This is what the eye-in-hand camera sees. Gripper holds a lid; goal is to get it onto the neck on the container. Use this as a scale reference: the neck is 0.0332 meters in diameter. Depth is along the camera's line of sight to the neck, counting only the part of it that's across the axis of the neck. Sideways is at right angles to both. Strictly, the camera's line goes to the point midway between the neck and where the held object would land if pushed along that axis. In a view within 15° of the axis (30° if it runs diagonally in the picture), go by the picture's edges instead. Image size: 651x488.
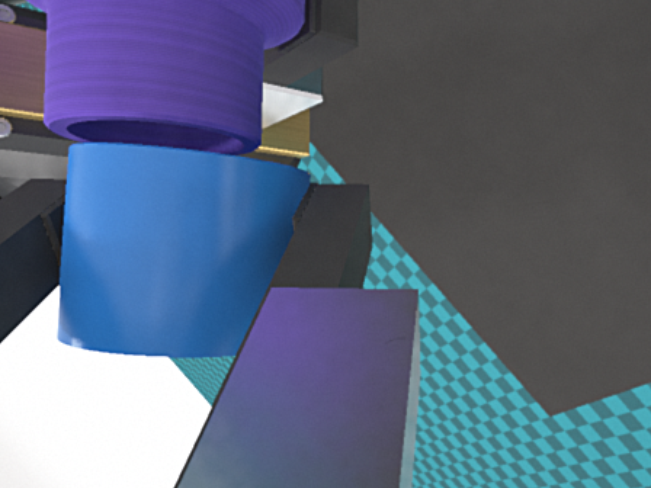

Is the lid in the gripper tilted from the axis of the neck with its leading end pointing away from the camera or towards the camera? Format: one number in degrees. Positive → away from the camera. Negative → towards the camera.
-4

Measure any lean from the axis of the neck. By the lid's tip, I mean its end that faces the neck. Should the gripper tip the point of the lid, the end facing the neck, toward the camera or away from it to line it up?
Away from it
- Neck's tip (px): (160, 139)
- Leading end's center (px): (198, 162)
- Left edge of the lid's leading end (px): (70, 146)
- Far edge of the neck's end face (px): (162, 155)
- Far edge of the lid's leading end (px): (196, 170)
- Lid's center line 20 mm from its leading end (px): (190, 275)
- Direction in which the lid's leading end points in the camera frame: [0.08, -1.00, -0.02]
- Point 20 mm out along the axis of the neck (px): (156, 255)
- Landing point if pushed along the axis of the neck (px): (199, 142)
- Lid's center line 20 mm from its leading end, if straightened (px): (195, 275)
